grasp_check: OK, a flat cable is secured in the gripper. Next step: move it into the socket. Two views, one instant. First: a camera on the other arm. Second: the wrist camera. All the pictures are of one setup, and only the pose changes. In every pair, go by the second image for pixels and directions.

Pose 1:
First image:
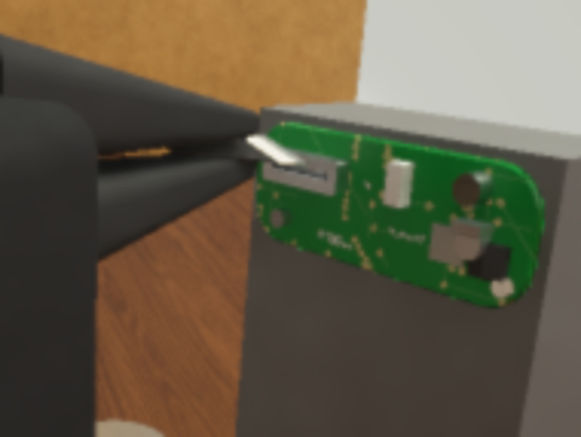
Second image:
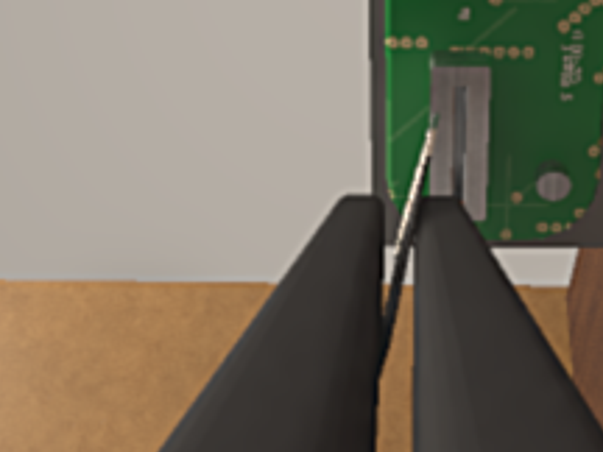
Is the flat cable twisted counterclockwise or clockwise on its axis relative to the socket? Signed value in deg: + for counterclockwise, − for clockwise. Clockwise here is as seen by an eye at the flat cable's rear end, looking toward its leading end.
-13.2

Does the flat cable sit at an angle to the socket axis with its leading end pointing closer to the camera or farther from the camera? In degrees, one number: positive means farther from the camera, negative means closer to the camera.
-3.6

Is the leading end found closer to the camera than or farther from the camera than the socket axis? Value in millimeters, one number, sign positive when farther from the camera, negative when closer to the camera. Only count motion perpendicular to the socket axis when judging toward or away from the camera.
-0.6

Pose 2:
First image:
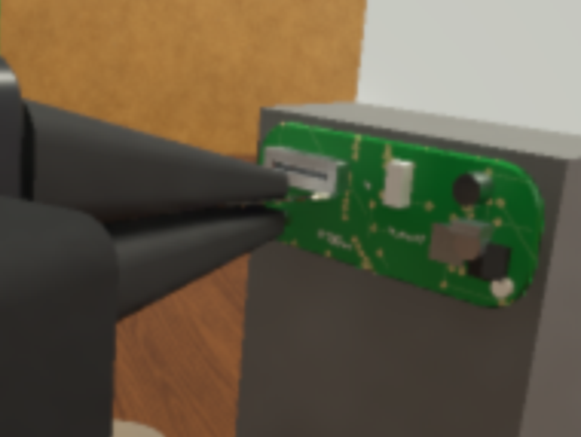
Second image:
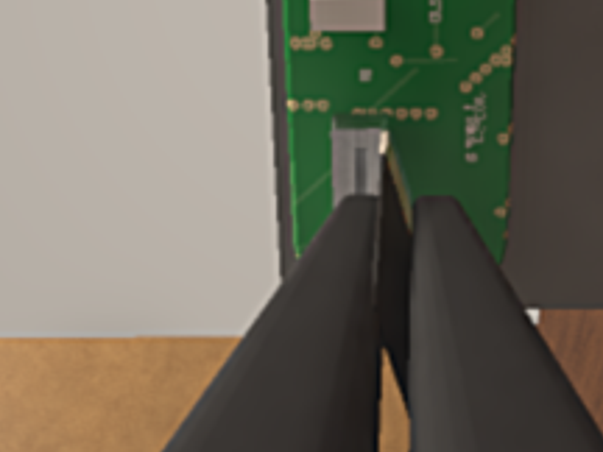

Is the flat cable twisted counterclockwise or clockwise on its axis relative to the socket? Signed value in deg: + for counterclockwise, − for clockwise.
15.3

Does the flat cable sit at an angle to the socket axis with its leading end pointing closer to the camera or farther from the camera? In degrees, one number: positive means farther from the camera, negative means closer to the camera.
2.1

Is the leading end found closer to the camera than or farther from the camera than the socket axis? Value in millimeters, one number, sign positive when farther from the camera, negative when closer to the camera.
-6.3

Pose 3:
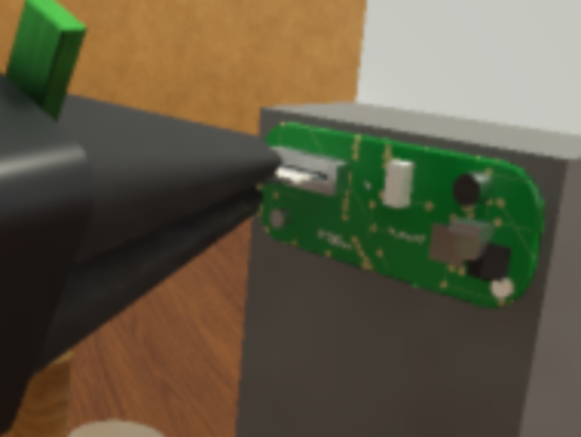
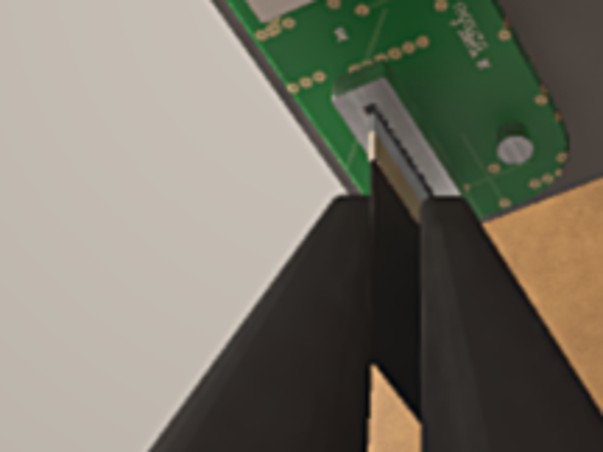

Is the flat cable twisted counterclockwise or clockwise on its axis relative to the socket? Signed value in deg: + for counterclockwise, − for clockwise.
0.0

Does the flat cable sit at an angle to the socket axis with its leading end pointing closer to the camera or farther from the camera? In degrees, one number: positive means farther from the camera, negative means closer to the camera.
0.1

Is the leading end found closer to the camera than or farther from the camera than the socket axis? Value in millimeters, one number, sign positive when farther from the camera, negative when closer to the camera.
0.3

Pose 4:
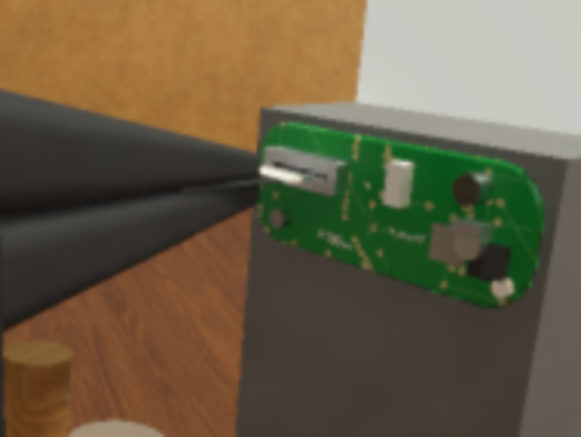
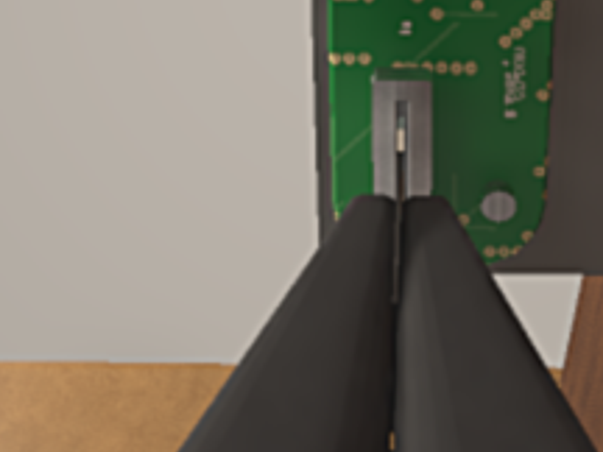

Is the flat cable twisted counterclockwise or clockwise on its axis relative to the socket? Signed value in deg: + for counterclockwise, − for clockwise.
0.0

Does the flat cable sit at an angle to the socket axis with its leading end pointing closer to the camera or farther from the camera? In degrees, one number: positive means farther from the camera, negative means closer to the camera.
0.0

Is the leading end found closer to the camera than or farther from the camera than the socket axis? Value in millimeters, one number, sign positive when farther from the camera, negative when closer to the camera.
0.0

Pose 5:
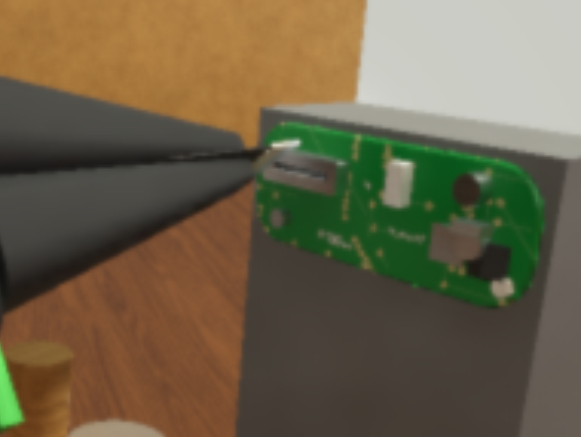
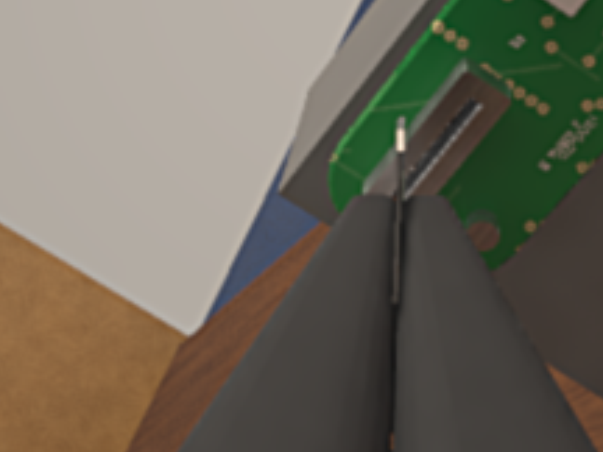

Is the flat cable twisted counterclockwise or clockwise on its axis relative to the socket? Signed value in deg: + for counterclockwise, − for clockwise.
35.1

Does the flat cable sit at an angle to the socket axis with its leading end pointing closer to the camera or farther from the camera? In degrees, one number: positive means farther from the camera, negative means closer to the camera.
-0.4

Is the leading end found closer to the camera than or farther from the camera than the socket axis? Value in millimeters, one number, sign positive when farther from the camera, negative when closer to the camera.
2.6
